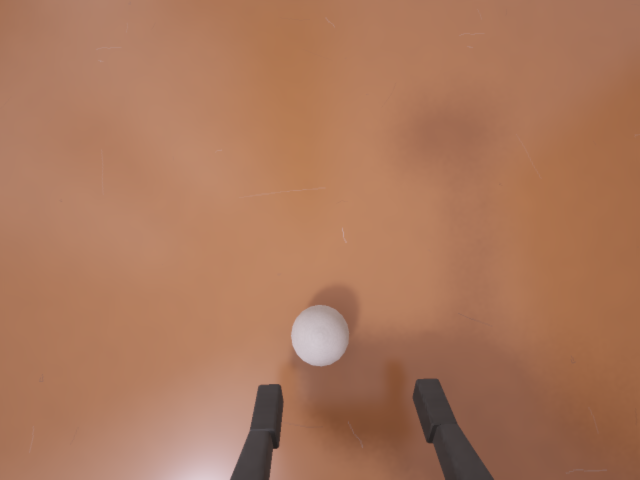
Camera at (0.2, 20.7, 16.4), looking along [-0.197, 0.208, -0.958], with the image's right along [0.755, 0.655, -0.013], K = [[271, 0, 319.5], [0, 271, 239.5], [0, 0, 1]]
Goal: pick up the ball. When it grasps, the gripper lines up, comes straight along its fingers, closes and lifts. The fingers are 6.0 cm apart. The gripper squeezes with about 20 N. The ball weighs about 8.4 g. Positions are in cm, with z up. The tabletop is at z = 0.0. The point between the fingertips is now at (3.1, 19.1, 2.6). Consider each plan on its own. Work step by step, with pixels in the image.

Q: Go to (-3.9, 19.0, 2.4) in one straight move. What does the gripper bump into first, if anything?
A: Path of the gripper's tip: (348, 391) to (241, 292)
Height above the table: 2.6 cm to 2.4 cm
After 4.0 cm, a finger hits the ball at (346, 339).
Answer: The ball

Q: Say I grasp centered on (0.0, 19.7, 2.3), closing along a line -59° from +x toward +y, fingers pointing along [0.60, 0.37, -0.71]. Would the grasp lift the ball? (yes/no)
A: Open fingertips: (295, 403) and (317, 276)
Their height above the table: 2.3 cm
Way in: clear.
The fingers overlap it by 0.5 cm from their tips.
They meet a corner or a slope.
That's too steep for friction to hold.
Answer: no

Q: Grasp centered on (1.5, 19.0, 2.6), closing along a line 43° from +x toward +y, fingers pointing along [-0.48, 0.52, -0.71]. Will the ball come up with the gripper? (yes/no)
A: Open fingertips: (256, 371) and (384, 366)
Their height above the table: 2.6 cm
Way in: clear.
Between the pads: nothing. They close 0.3 cm short of it.
Answer: no

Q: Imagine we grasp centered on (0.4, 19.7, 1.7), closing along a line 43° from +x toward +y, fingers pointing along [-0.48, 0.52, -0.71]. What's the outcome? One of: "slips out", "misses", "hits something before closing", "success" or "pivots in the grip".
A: Open fingertips: (254, 342) and (371, 338)
Their height above the table: 1.7 cm
Way in: clear.
The fingers overlap it by 1.2 cm from their tips.
Width at the pads: 2.8 cm
Once gripped, the pads press on it about 15° from head-on.
Weight: about 8.4 g
Center of mass: (320, 334)
The pads can hold that.
Answer: success

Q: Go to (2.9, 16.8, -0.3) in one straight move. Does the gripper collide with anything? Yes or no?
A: Path of the gripper's tip: (348, 391) to (313, 412)
Height above the table: 2.6 cm to -0.3 cm
After 2.8 cm, a finger hits the table at (248, 418).
Answer: Yes
